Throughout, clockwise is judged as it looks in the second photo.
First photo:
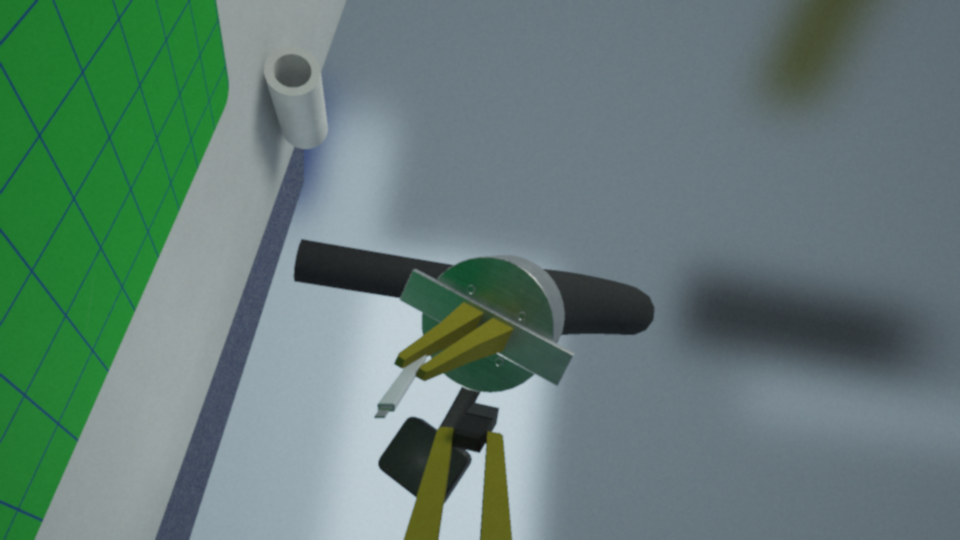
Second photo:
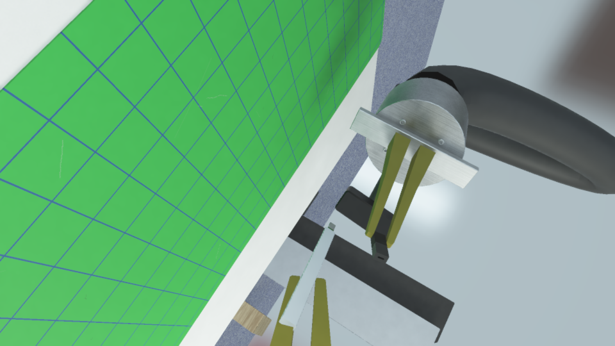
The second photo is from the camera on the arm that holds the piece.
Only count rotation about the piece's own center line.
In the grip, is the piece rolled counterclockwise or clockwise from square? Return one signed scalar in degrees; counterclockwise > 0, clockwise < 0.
-26
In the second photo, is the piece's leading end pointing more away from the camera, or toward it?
Away
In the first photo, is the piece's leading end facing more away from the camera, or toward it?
Toward
